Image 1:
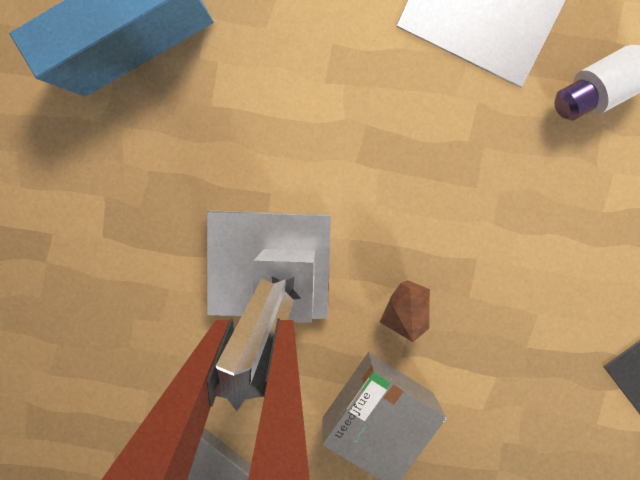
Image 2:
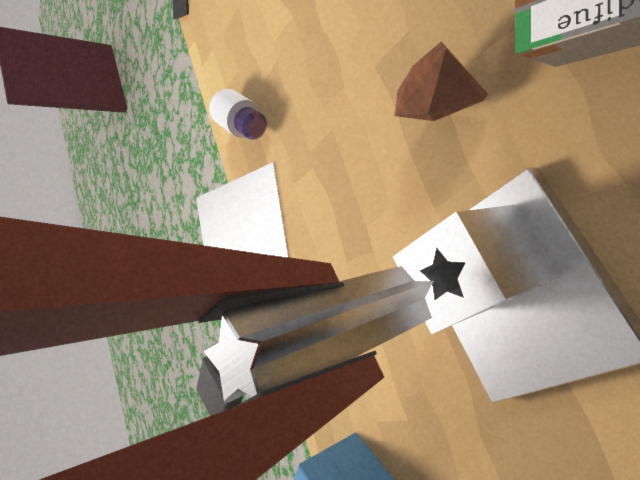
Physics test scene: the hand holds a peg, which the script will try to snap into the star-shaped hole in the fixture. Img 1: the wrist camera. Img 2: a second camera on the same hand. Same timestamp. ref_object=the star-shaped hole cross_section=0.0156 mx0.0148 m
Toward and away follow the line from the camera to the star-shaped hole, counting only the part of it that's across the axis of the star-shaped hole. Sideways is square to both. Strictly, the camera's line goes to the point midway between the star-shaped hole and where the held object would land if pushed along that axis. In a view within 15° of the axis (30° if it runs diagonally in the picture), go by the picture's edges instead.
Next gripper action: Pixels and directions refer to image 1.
Tilt the peg's back end 11 deg toward the viewer, pivoting on its tip. Shift the peg 2.8 mm to the right and 1.6 mm away from the viewer. Then slide it straight in.
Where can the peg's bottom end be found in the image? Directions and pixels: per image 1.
[274, 293]
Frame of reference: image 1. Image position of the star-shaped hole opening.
[282, 291]
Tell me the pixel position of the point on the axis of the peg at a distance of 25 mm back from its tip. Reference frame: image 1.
[261, 326]
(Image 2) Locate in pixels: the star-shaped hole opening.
[443, 275]
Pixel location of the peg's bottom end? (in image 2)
[410, 295]
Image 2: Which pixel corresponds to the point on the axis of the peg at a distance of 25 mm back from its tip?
[354, 316]
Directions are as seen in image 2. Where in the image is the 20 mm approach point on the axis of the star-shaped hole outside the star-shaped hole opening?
[394, 289]
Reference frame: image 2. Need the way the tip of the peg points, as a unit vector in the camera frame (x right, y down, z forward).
[0.63, -0.08, 0.77]
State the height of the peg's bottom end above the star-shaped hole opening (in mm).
12.9
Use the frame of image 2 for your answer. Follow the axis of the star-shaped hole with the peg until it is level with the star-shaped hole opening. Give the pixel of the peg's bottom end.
[440, 286]
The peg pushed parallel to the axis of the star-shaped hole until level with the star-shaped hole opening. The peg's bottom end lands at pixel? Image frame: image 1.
[278, 285]
